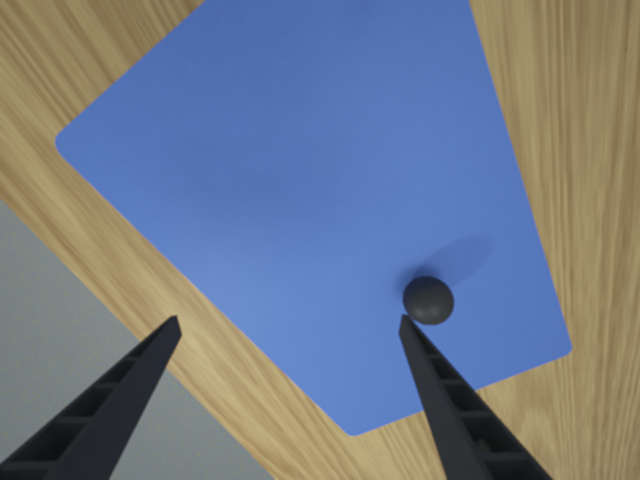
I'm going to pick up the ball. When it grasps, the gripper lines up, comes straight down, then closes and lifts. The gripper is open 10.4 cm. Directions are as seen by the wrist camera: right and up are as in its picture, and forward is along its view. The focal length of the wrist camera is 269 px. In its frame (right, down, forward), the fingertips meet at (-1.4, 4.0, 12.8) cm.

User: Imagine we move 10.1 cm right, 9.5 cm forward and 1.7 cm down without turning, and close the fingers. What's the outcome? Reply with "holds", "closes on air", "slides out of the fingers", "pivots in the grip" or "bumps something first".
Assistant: holds

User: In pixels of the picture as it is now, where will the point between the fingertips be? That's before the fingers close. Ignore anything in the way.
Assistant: (425, 309)

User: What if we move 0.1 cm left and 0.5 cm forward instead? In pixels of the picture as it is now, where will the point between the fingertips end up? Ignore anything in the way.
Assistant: (290, 321)

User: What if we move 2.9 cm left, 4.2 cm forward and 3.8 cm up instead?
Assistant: (252, 243)
